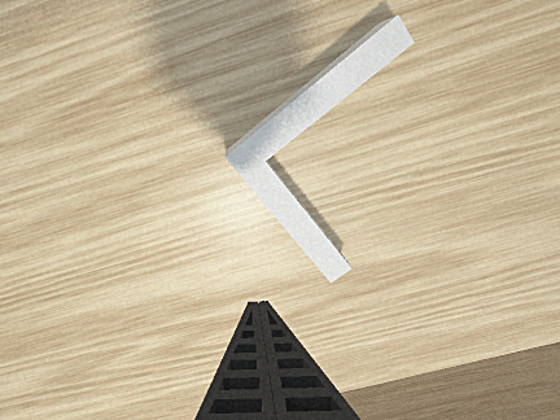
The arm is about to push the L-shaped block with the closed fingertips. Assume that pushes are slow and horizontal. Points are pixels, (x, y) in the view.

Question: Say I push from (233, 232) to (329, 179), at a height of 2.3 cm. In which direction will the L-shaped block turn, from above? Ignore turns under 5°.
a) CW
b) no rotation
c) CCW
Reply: c
